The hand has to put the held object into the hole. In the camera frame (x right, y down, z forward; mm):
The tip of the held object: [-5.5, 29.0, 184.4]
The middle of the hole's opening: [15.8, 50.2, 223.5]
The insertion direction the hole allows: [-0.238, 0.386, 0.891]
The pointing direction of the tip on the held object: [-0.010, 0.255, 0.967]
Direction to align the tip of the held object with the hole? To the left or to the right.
right
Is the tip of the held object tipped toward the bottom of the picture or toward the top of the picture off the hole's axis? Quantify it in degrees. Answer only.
up, 9 degrees
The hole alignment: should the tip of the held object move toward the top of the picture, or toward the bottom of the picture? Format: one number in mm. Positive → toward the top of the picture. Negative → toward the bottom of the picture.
-3.9
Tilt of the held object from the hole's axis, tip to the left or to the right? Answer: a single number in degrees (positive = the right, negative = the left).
13
